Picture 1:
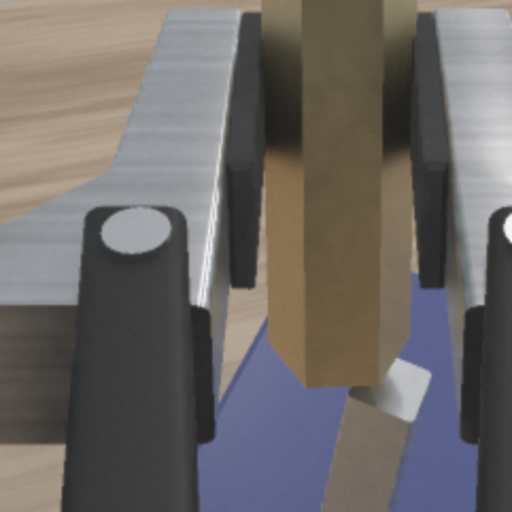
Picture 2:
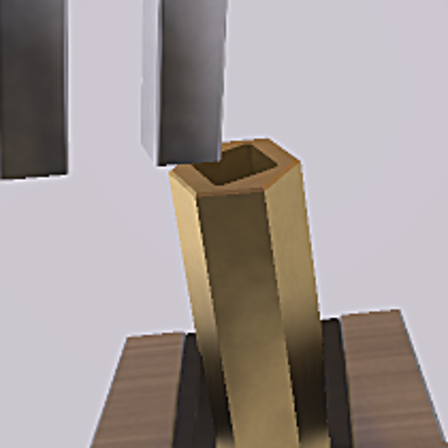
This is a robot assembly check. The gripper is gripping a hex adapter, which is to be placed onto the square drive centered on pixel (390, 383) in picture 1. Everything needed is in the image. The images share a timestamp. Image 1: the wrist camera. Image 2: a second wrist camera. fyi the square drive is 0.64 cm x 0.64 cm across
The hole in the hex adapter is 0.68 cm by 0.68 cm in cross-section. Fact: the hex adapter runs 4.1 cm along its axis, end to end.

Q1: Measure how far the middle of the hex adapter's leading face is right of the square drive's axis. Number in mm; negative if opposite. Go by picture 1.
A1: -5

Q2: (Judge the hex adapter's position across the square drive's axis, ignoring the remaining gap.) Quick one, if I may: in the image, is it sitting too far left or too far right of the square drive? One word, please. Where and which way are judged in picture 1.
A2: left

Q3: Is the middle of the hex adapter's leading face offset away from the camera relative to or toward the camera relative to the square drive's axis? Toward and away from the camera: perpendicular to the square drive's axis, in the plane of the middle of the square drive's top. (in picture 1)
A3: Away

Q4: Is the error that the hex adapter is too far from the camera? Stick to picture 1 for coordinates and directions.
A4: Yes

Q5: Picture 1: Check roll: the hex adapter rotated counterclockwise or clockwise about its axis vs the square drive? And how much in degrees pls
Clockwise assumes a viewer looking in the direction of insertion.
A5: Clockwise, 8°

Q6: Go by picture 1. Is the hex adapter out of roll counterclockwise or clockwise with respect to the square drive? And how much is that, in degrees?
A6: Clockwise, 8°

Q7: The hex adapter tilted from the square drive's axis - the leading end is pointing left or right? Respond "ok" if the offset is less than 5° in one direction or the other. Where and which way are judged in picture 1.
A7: Right
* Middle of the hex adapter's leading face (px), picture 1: (339, 342)
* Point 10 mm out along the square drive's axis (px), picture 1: (411, 302)
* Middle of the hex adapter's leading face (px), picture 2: (233, 164)
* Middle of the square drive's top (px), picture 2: (180, 150)
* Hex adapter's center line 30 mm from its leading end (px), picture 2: (271, 416)
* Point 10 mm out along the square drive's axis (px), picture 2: (177, 245)
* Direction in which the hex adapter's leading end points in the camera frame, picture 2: [-0.12, -0.92, -0.38]
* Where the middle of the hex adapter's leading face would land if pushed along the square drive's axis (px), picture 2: (234, 144)
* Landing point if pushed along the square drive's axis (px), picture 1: (335, 358)

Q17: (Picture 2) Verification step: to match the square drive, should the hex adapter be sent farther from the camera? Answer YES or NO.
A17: NO

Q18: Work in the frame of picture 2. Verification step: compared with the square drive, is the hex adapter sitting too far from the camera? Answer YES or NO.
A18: YES
